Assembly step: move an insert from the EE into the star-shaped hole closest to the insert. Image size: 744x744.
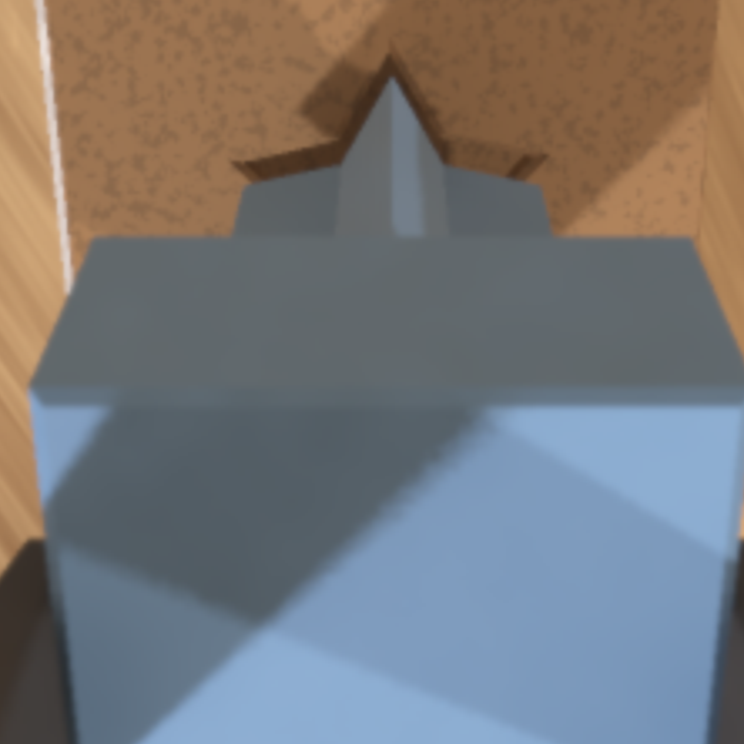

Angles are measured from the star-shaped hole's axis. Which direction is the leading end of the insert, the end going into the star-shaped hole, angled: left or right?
right
